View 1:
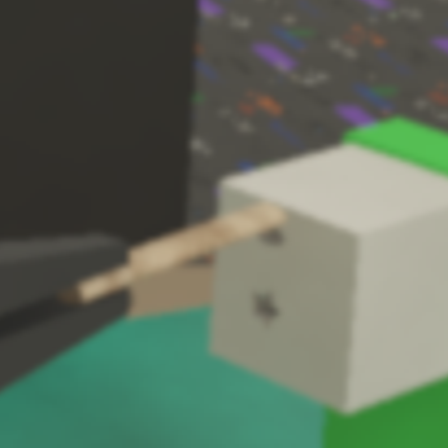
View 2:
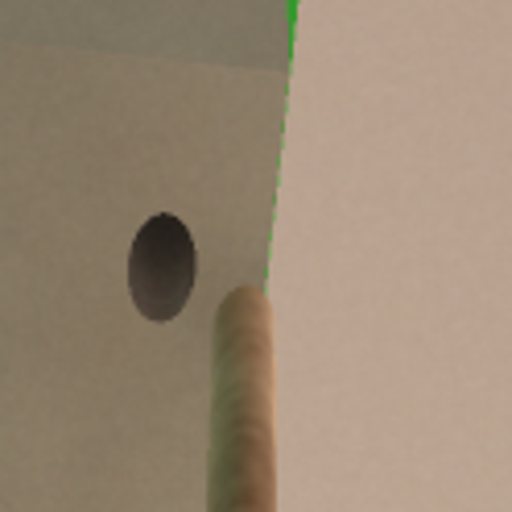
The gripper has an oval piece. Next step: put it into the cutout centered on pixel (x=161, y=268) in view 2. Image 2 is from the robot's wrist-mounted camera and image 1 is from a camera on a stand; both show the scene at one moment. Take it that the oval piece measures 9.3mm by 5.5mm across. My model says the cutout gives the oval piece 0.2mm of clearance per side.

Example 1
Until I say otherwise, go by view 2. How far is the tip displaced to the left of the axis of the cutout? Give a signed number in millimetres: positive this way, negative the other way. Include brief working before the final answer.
Tip at [242, 334], cutout at [161, 268]
Gap along the axis ≈ 4.2 mm
Pushed straight in, it lands at [243, 315]
Its miss has a component of 83.8 px to the right
Scale that way ≈ 11.54 px/mm
Offset = 83.8 / 11.54 = 7.3 mm
So: -7.3
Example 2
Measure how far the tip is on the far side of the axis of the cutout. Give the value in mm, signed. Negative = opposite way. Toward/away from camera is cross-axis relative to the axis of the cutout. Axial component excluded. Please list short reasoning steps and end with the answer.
View 2: tip at [242, 334], cutout at [161, 268]
View 1: tip at [270, 214], cutout at [269, 234]
Let g be the gap along the axis, d the offset away from view 2's camera, and s the offset to the right in view 2
s ≈ 7.3 mm
In view 2 it looks 4.7 mm out along the axis: 0.36 g + 0.93 d - 0.04 s = 4.7
In view 1 it looks -1.9 mm out along the axis: 0.69 g - 0.64 d - 0.33 s = -1.9
Solving: g = 4.2 mm, d = 3.7 mm
So: +3.7
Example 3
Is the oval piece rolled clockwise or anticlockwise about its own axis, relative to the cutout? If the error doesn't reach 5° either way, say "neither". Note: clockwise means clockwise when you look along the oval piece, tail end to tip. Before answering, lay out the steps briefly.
Across its tip, its midline runs from [211, 331] to [274, 338]
Matched to the cutout, that would run from [211, 331] to [274, 337]
So it's rolled about 1° clockwise
So: neither
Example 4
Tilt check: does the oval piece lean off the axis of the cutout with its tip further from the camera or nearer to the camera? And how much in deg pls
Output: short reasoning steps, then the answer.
Tip at [242, 334]
20 mm back along its center line: [241, 461]
If it were straight, that would be at [240, 434]
The difference has a component of 27.4 px further from the camera
At about 11.71 px/mm, that's 27.4 / 11.71 = 2.3 mm
Its tail end leans asin(2.3 / 20) = 7° that way, so its tip points nearer to the camera
So: Nearer, 7°
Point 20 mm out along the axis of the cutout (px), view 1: [216, 250]
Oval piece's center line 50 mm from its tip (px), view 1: [152, 259]
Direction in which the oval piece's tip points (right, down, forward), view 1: [0.71, -0.11, 0.70]
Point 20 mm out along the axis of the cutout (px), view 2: [153, 362]
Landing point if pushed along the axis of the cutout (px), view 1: [281, 210]
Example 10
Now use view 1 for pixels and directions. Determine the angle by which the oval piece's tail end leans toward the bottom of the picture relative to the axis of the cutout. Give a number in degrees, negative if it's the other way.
+2
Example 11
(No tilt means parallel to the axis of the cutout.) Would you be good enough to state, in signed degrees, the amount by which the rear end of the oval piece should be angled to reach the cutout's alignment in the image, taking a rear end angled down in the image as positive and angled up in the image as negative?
-2°
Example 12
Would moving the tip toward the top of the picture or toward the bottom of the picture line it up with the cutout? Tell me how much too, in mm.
Down, 4.7 mm
